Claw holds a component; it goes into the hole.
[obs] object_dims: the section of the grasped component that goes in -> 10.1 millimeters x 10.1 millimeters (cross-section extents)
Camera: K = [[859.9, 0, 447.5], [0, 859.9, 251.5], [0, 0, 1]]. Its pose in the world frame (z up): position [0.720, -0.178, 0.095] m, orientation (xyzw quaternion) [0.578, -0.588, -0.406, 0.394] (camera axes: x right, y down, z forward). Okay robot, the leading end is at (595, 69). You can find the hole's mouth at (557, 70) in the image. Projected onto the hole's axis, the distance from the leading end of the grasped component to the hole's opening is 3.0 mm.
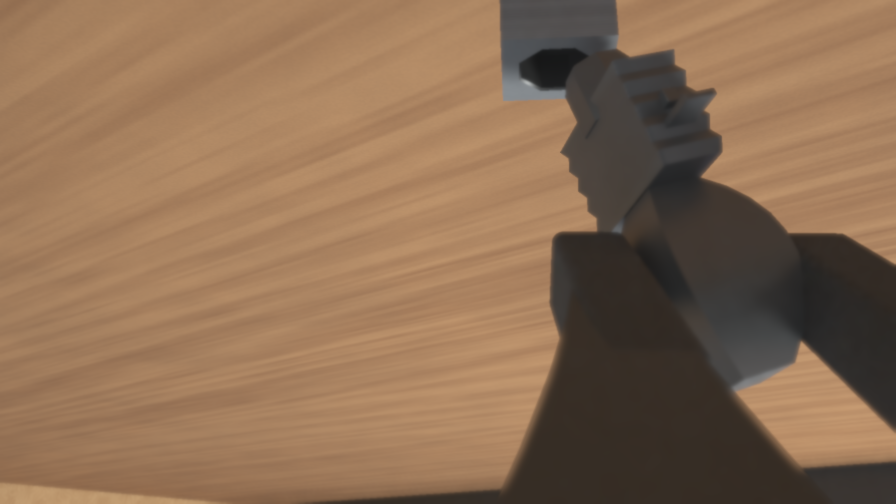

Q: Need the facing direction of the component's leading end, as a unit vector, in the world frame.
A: [-0.01, 0.35, -0.94]
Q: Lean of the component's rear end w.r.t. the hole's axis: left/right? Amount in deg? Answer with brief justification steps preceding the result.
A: Leading end at (595, 69)
30 mm back along its center line: (690, 257)
If it were straight, that would be at (608, 272)
The difference has a component of 83.5 px right
At about 8.11 px/mm, that's 83.5 / 8.11 = 10.3 mm
Its rear end leans asin(10.3 / 30) = 20° that way, so its leading end points left
Answer: right, 20°
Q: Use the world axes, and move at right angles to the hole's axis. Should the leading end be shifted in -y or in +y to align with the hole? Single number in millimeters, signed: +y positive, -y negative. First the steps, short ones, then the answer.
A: Move right ≈ -5.4 mm, along [0.15, -0.99, 0.00]
Move away from the camera ≈ 4.2 mm, along [-0.99, -0.15, 0.00]
y: -5.4 × -0.99 + 4.2 × -0.15 = 4.7 mm
Answer: 4.7
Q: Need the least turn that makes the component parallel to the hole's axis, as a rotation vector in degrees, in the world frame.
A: [-20, -1, 0]
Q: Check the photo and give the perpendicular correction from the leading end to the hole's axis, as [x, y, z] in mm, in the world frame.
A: [-5.0, 4.7, 0.0]
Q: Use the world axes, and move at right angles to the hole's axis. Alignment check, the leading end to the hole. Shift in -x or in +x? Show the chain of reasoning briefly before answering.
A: Move right ≈ -5.4 mm, along [0.15, -0.99, 0.00]
Move away from the camera ≈ 4.2 mm, along [-0.99, -0.15, 0.00]
x: -5.4 × 0.15 + 4.2 × -0.99 = -5.0 mm
Answer: -x
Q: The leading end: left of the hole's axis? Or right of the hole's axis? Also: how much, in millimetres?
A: right, 5.4 mm
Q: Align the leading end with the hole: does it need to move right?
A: no
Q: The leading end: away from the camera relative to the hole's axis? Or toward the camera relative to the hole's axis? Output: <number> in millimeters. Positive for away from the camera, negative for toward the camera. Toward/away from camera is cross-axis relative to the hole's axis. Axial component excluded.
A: -4.2
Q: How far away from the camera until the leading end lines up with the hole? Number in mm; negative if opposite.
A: 4.2
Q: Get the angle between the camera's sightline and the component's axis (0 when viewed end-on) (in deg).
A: 62°
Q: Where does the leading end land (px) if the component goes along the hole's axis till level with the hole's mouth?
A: (594, 50)
